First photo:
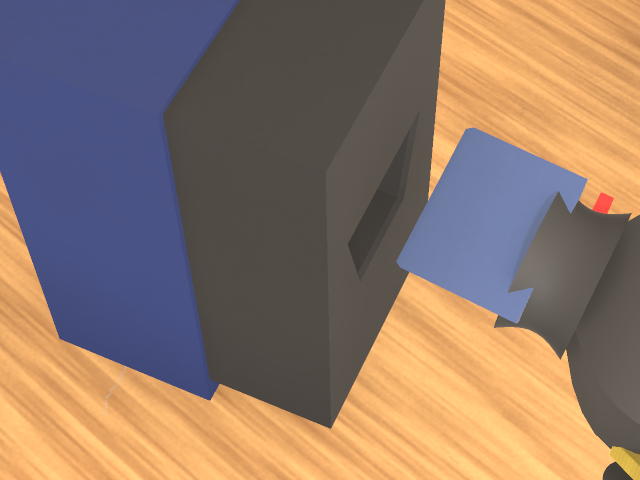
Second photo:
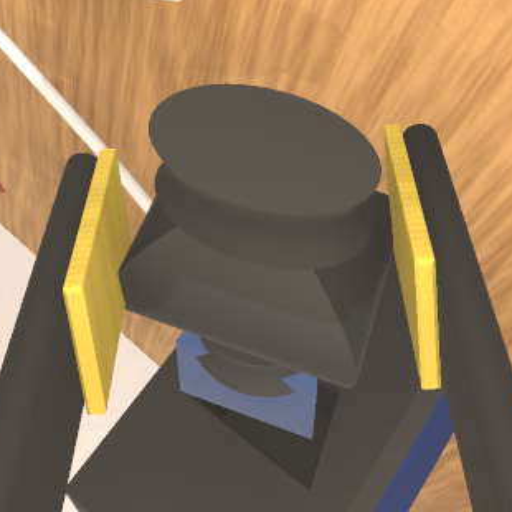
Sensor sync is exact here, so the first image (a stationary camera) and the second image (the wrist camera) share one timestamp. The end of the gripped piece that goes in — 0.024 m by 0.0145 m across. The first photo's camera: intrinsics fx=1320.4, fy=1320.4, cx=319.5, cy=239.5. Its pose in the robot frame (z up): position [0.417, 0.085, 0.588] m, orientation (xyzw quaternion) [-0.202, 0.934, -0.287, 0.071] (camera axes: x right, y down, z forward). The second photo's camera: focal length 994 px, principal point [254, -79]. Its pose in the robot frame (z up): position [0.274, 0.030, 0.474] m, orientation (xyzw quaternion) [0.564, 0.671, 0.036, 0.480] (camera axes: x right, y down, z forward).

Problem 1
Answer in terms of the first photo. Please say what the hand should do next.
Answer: Tilt the gripped piece's back end 6° up in the image and 3° closer to the camera, pivoting on its tip. Twist it 18° clockwise, as seen from its back end. Shift the gripped piece 2.3 mm down in the image and 1.5 mm closer to the camera. Then guide it straight in.
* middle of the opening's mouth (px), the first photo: [383, 208]
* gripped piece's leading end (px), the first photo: [431, 208]
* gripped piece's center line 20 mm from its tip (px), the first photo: [552, 265]
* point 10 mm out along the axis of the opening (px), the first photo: [445, 230]
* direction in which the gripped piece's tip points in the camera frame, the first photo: [-0.88, -0.43, 0.20]
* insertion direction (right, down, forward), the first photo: [-0.91, -0.34, 0.25]
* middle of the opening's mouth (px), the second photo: [275, 401]
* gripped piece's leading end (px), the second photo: [259, 377]
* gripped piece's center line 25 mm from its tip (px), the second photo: [260, 307]
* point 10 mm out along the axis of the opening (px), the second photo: [270, 378]
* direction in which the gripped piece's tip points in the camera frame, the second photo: [0.00, 0.75, 0.66]
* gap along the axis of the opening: 6.7 mm
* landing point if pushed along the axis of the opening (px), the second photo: [262, 392]
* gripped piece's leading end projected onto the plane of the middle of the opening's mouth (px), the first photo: [390, 194]

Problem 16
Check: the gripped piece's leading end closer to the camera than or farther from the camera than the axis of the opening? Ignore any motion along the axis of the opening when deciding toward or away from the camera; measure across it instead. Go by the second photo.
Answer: farther
